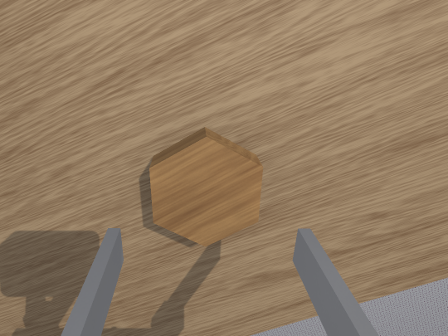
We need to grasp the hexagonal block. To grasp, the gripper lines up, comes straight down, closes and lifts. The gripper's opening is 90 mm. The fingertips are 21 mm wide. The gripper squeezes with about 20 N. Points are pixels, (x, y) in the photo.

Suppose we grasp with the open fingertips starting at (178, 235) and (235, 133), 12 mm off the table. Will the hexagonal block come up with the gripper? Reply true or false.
true
